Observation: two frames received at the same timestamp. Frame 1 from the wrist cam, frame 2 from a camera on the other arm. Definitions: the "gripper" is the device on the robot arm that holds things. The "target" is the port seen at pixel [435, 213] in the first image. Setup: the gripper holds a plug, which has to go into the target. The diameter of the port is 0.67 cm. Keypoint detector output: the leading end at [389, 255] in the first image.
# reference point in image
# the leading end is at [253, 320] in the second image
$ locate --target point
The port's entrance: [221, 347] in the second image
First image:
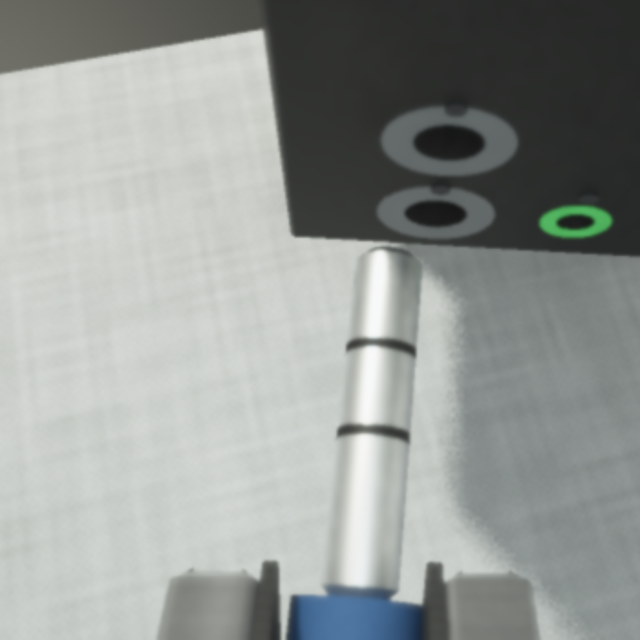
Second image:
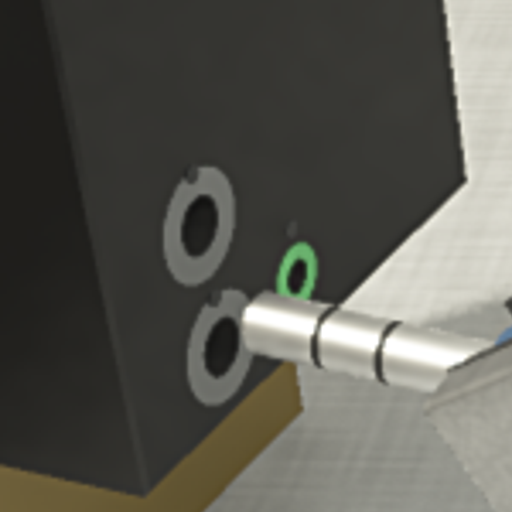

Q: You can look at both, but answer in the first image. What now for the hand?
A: Swing the plug's rear end 2 deg right, pivoting on its leading end. Shift the plug 4 mm right and 8 mm away from the camera. Then push it straight in.
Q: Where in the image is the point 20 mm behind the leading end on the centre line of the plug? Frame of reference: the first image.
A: [370, 473]
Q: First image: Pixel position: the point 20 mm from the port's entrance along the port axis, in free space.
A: [430, 400]
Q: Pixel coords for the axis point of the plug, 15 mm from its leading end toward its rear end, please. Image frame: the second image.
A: [378, 349]
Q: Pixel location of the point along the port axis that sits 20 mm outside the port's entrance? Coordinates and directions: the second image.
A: [385, 379]
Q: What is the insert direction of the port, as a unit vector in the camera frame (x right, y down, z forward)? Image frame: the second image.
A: [-0.93, -0.13, 0.35]
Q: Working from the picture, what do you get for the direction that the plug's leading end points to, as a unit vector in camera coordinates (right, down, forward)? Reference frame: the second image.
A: [-0.91, -0.16, 0.37]
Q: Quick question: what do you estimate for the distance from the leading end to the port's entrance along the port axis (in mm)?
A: 8
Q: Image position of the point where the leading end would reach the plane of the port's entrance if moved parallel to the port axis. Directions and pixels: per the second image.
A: [184, 307]
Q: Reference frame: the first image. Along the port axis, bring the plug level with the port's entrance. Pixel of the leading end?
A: [393, 176]
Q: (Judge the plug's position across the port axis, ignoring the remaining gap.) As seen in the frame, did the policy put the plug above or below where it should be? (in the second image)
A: Above
